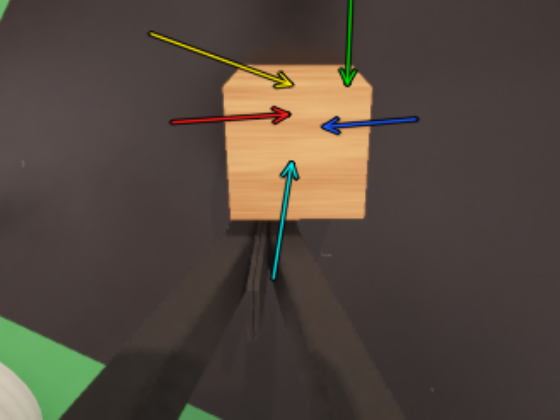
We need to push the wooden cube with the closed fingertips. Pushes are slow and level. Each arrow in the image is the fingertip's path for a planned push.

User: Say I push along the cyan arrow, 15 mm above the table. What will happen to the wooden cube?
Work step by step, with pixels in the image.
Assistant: The push goes from (273, 279) to (291, 163).
In the image, it goes mostly up.
The center of mass is at (297, 134).
The push's line passes through the center of mass.
Pushing up, through the center of mass, slides it with almost no turn.
Answer: It slides along with almost no turn.
